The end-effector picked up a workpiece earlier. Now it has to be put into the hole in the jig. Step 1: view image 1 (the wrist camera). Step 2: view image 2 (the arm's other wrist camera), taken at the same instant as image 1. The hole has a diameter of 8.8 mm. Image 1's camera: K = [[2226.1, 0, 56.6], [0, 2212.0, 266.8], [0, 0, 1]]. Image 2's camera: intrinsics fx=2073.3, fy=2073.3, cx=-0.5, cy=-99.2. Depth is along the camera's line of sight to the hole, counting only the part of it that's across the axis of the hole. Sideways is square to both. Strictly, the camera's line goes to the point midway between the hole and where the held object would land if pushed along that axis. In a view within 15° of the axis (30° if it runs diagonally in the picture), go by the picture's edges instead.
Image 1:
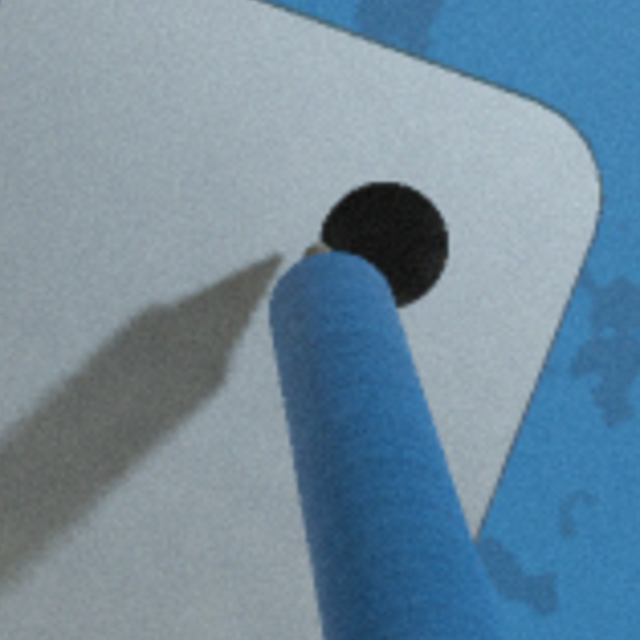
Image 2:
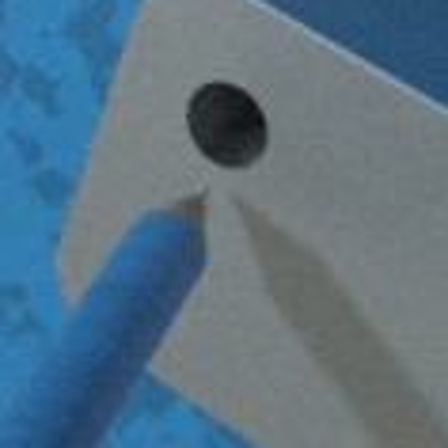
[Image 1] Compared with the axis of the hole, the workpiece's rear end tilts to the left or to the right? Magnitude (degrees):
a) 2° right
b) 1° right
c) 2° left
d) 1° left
c
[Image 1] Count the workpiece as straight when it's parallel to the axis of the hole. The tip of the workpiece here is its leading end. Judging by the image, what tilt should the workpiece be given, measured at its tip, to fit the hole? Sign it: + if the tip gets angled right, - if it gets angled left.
-2°
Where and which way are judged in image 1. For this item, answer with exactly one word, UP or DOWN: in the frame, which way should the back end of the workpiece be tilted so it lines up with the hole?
UP
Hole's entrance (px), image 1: (383, 246)
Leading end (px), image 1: (315, 246)
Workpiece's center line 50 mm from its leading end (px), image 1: (403, 603)
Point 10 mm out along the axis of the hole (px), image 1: (407, 257)
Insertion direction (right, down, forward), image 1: [0.00, -0.08, 1.00]
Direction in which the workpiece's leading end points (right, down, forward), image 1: [0.03, -0.33, 0.94]
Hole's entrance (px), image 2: (226, 125)
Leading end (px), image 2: (204, 188)
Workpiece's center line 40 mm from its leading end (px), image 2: (61, 413)
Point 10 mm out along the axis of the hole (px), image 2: (171, 162)
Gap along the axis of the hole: 4 mm
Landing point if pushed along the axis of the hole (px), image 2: (224, 174)
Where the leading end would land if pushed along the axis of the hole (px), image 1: (308, 242)
